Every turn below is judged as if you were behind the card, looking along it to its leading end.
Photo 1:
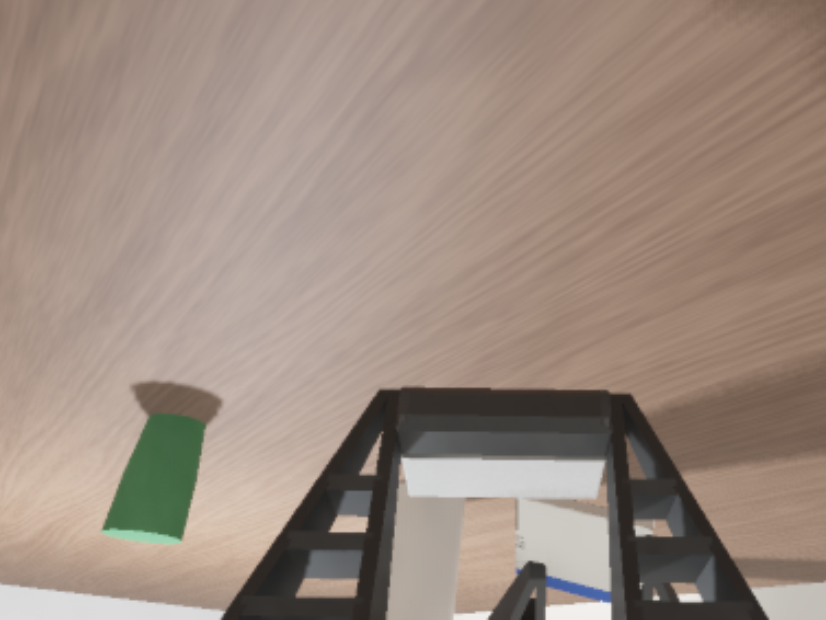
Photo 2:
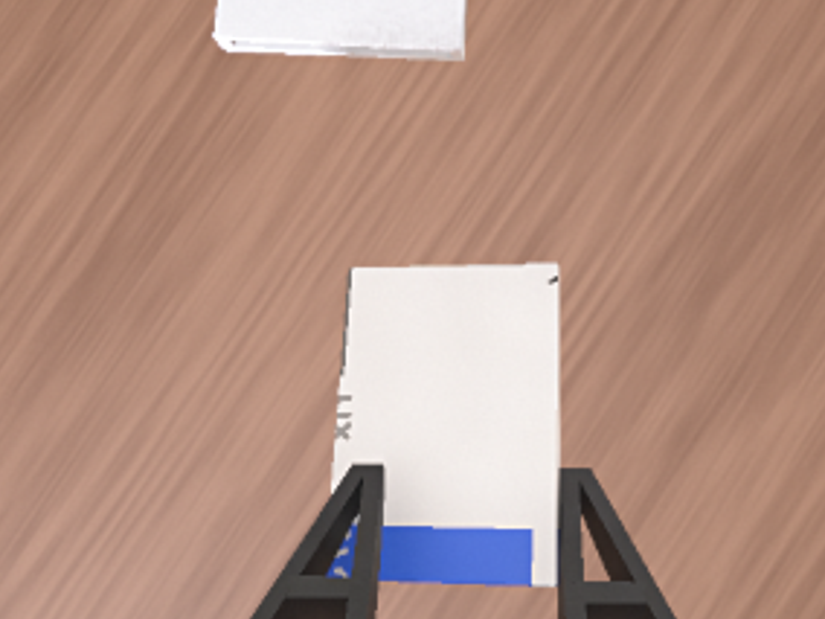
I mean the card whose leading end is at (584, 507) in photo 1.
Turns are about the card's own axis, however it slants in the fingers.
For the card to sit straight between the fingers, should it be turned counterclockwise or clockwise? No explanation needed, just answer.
Clockwise
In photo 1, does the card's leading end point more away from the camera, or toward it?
Toward
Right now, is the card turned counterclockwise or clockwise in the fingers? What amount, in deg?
13.6° counterclockwise
